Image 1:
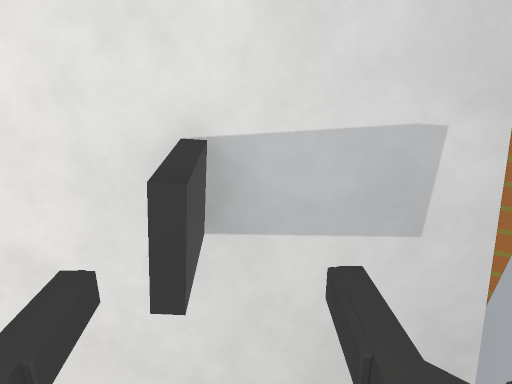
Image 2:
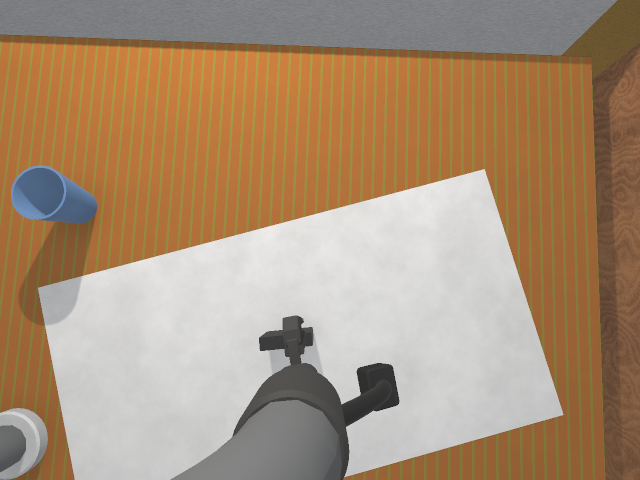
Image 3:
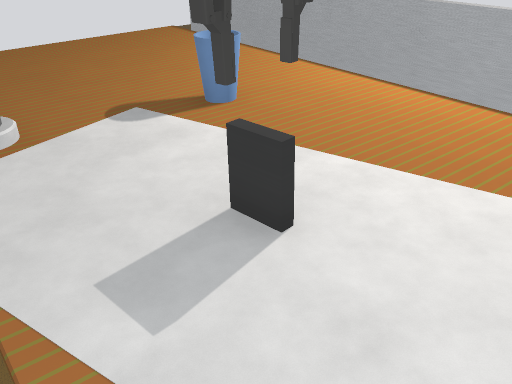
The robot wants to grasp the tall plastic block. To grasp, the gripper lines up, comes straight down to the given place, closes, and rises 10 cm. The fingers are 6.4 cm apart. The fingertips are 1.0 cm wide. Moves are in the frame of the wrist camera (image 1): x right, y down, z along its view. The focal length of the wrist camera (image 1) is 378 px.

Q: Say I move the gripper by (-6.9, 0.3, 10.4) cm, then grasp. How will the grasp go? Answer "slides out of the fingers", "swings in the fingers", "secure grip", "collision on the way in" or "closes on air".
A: collision on the way in

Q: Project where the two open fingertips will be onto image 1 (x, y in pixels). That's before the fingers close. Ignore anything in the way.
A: (52, 244) and (168, 242)
